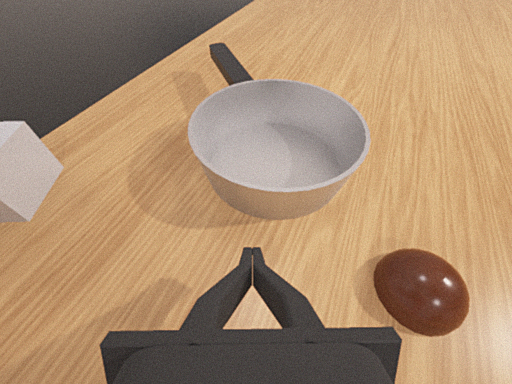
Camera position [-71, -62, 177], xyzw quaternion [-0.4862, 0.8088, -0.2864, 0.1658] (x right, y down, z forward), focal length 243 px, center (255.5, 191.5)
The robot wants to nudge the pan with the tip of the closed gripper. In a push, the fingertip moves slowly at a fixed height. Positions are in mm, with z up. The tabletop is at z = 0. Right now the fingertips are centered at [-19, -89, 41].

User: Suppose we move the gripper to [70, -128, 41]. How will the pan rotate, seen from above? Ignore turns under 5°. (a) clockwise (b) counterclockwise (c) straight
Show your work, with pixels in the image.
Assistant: The push goes from [252, 257] to [243, 147].
In the image, it goes mostly up.
The center of mass is at [272, 145]. Projected to the push's height, it's at [273, 126].
The push's line passes left of the center of mass.
Pushing up, left of the center of mass, turns it clockwise.
Answer: a

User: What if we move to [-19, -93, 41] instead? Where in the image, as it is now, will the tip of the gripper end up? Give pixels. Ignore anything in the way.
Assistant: [258, 254]

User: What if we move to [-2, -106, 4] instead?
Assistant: [261, 250]

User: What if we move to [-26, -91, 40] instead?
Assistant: [260, 267]

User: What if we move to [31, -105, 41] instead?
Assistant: [239, 190]

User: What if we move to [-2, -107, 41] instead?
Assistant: [264, 223]

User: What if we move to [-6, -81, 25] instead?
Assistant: [231, 257]

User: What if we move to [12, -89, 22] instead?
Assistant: [231, 231]
